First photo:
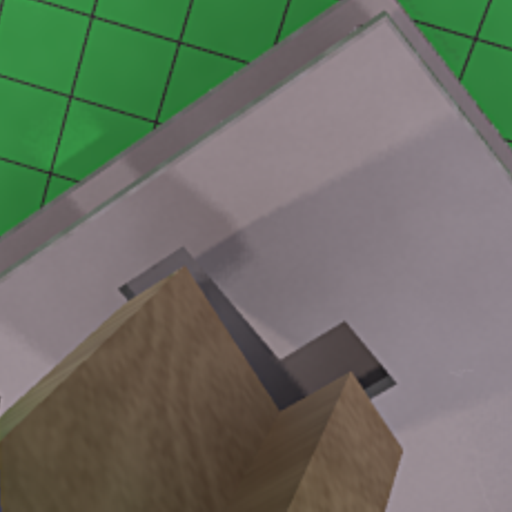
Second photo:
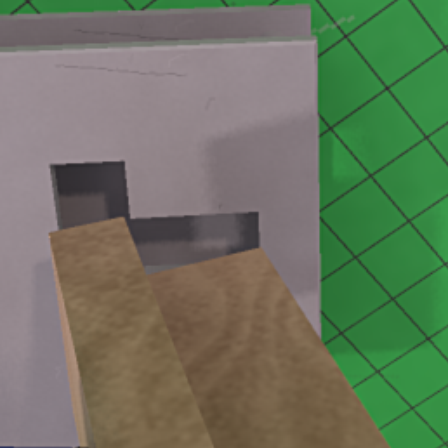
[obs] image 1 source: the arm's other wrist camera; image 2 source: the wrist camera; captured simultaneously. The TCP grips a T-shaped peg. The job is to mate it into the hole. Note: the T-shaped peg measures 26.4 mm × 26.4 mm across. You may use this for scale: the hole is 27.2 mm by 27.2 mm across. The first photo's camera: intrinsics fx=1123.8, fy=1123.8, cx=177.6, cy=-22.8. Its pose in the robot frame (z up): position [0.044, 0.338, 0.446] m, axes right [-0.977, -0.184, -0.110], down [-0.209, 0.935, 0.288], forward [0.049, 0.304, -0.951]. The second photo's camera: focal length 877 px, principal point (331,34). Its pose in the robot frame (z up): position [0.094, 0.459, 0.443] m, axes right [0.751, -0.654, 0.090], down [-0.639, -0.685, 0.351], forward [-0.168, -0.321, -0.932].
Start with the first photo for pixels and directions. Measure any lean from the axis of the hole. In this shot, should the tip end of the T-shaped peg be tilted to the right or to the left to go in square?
It should be tilted to the left.
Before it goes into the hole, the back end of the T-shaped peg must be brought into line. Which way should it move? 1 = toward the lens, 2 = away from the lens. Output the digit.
2
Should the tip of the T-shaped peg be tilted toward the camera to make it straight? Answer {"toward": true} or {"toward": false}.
{"toward": true}
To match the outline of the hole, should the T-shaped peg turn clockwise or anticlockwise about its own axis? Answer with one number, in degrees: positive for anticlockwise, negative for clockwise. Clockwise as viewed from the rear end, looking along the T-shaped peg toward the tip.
0
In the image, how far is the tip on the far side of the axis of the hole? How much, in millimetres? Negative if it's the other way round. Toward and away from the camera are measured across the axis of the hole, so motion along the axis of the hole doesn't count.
-2
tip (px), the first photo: (224,394)
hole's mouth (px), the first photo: (225,355)
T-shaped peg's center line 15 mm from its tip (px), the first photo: (176,462)
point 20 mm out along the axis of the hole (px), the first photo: (211,483)
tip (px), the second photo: (166,299)
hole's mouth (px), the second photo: (161,246)
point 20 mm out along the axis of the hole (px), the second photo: (145,343)
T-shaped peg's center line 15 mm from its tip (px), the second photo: (195,371)
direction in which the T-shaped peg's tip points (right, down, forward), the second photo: [-0.39, -0.29, 0.88]
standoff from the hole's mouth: 10 mm
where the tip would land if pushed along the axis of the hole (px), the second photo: (172,255)
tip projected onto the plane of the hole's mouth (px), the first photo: (230,339)
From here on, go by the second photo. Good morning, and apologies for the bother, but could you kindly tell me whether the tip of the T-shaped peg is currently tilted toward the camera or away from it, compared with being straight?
Away
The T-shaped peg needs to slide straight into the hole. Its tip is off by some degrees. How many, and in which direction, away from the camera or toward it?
6 degrees, away from the camera.
